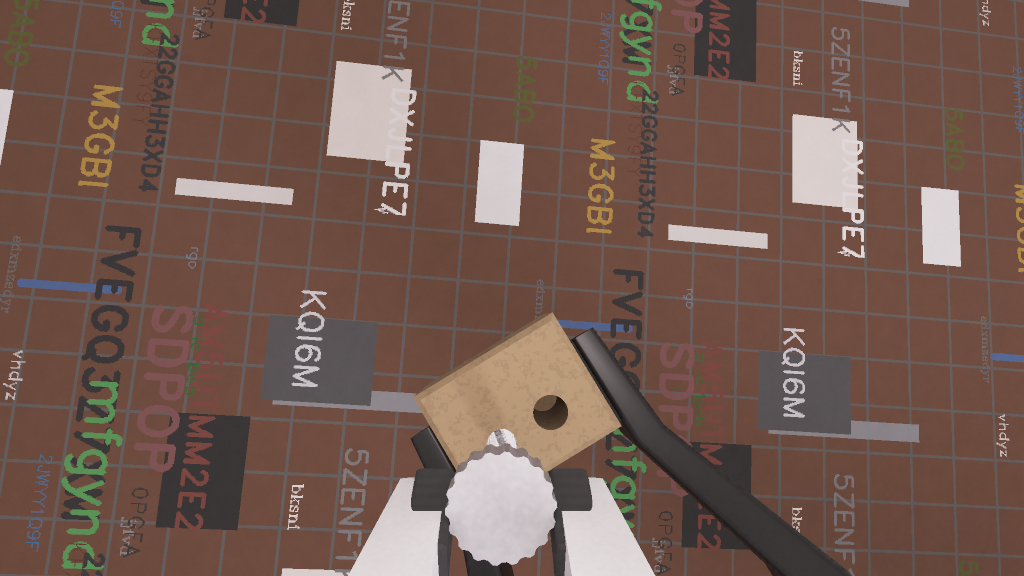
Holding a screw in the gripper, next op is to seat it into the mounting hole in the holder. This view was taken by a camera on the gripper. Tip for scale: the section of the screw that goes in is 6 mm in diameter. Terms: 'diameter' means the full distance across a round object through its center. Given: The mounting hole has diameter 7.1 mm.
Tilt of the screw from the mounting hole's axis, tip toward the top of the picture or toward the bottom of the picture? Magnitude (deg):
0°
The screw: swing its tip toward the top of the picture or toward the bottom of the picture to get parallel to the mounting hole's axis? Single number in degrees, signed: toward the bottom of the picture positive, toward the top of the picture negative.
0
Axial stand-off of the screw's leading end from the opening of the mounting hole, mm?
Hard to tell from nearly end-on: probably 0 to 7 mm. A look from the side would settle it.
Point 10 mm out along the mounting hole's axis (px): [554, 420]
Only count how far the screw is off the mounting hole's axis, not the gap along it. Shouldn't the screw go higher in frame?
Yes
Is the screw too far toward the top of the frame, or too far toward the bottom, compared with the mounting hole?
Too far toward the bottom
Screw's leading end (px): [501, 443]
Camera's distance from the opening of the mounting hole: 13.0 cm
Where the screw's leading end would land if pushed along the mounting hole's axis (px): [501, 440]
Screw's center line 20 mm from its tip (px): [501, 465]
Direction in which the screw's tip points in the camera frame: [0.00, 0.05, 1.00]
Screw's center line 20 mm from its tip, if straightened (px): [501, 466]
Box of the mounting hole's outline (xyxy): [533, 395, 568, 430]
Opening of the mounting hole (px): [550, 412]
